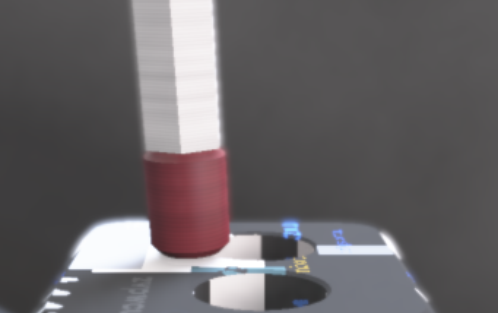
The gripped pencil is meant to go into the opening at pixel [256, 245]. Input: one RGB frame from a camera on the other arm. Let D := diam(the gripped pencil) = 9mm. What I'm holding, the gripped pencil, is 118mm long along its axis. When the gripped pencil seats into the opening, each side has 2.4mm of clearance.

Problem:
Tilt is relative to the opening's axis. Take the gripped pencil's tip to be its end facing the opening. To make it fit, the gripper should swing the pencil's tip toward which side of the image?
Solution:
Left
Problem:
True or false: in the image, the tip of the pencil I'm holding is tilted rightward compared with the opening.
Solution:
True
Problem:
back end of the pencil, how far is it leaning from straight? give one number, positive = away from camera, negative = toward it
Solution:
-3°
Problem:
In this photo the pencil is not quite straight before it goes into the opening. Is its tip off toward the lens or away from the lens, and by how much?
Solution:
Away from the lens, 3°
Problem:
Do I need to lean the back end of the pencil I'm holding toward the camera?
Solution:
No.
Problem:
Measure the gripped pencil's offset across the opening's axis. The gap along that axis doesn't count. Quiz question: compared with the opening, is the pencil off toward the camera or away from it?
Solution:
Toward it
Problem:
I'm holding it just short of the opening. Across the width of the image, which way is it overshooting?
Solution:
To the left.
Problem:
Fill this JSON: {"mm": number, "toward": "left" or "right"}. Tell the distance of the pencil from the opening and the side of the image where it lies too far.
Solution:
{"mm": 7.7, "toward": "left"}
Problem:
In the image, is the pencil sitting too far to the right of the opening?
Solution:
No
